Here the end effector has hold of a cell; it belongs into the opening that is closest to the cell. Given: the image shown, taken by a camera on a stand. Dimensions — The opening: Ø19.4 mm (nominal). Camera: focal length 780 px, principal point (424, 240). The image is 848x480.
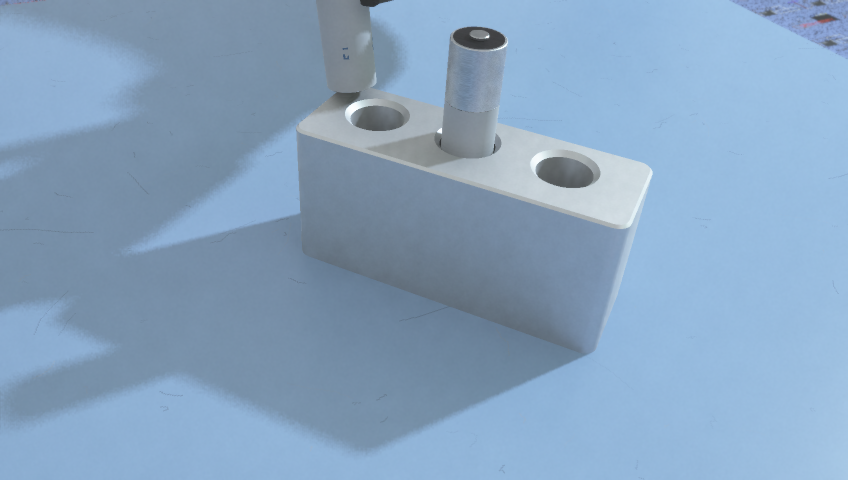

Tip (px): (352, 84)
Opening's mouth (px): (377, 114)
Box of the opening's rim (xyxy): [350, 101, 404, 128]
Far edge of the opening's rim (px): (377, 101)
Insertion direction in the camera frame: [-0.06, 0.78, 0.62]
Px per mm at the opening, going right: 2.8
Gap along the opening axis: 0.0028 m
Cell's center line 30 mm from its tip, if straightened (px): (352, 6)
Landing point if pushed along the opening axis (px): (352, 91)
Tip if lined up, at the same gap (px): (377, 107)
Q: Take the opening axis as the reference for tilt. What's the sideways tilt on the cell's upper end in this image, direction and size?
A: Left, 7°
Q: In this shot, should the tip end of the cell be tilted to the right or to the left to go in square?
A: It should be tilted to the left.
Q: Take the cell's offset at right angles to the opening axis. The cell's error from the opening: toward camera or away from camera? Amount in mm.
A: Away from camera, 16.8 mm.
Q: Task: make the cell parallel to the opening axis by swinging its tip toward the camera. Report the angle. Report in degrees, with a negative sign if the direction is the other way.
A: -7
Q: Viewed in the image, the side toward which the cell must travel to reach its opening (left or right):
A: Right
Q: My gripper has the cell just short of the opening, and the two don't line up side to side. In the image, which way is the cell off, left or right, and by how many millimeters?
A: Left, 9.4 mm
